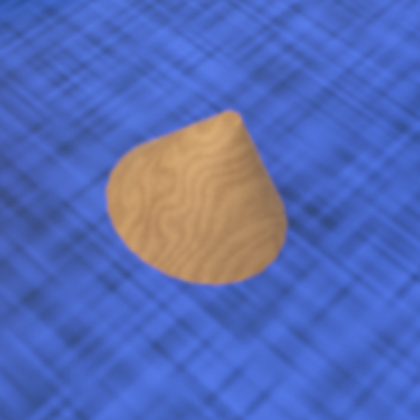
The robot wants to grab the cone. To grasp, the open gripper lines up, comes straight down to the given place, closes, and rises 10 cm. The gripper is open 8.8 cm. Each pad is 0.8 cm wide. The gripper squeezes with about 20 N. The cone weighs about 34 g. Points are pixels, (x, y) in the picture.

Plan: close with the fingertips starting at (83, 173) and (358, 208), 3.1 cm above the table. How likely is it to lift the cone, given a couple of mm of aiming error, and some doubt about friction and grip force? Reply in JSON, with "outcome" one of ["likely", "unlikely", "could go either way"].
{"outcome": "unlikely"}
